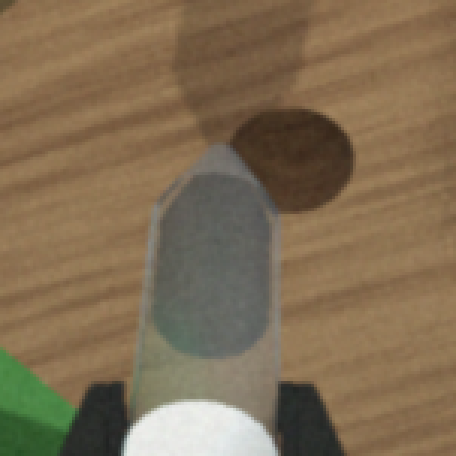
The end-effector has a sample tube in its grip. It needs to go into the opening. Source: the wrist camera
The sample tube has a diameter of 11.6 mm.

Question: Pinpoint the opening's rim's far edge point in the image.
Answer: (291, 214)
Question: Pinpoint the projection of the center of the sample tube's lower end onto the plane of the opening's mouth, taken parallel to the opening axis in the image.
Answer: (220, 148)
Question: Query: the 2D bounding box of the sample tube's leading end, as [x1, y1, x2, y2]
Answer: [205, 143, 235, 169]
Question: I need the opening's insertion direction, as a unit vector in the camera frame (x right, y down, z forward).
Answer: [0.02, -0.40, 0.92]
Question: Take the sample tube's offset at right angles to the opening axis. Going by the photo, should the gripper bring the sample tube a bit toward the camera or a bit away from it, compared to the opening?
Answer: A bit away from the camera, 1.7 mm.
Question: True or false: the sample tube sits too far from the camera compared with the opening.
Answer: False
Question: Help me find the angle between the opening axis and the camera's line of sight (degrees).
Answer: 36°
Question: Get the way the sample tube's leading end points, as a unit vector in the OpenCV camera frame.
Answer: [0.06, -0.40, 0.92]
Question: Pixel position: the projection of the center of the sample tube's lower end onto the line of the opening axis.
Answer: (290, 168)
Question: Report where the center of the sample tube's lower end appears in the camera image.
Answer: (220, 156)
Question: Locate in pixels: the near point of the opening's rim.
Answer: (288, 106)
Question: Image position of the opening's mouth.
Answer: (289, 161)
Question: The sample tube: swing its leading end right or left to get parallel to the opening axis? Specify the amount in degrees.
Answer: Left, 3°
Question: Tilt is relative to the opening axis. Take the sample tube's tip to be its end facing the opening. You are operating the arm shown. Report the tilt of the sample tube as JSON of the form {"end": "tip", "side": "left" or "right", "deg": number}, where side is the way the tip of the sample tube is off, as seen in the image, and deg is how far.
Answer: {"end": "tip", "side": "right", "deg": 3}
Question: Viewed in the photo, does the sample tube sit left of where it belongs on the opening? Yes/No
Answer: Yes
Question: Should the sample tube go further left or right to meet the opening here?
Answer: right
